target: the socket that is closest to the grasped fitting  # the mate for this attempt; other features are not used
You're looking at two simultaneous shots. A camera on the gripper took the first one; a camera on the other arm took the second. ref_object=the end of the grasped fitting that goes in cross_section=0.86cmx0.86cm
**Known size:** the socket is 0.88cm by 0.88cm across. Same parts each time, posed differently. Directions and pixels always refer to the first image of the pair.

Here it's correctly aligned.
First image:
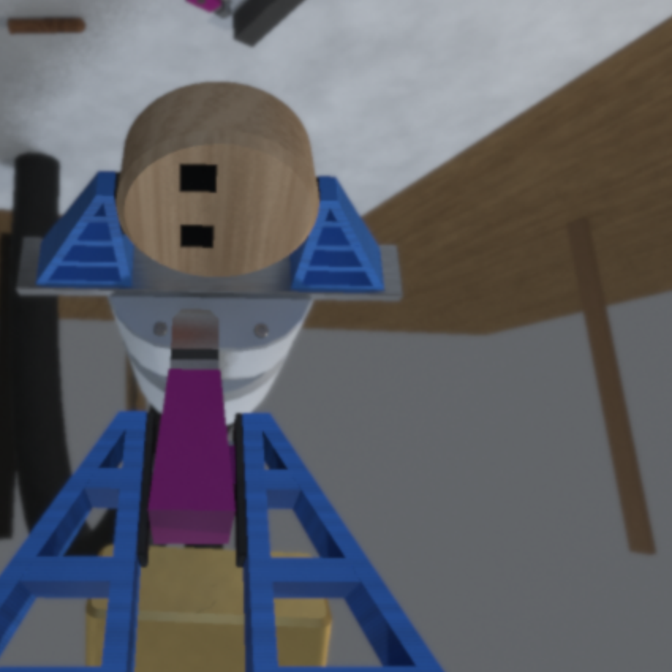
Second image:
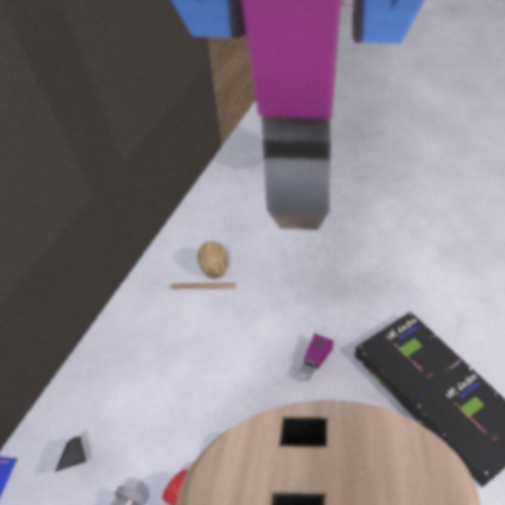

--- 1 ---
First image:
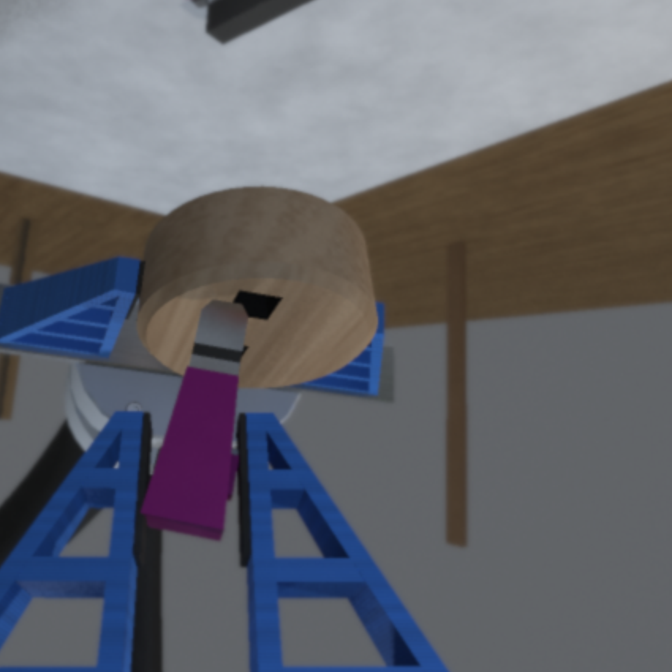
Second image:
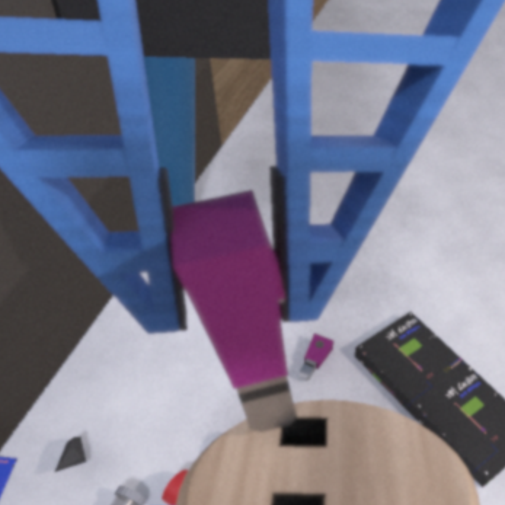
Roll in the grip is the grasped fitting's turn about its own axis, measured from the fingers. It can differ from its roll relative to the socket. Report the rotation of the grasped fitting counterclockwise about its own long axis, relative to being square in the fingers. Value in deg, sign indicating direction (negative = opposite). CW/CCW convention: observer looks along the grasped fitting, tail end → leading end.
1
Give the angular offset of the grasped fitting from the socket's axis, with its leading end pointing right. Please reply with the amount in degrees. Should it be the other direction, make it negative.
10
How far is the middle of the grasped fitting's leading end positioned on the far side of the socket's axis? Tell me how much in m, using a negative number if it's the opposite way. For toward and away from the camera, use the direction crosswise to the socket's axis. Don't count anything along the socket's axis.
-0.0028
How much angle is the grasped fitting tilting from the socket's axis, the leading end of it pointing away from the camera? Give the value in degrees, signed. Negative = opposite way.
-5
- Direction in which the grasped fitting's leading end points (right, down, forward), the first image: [0.18, -0.86, 0.47]
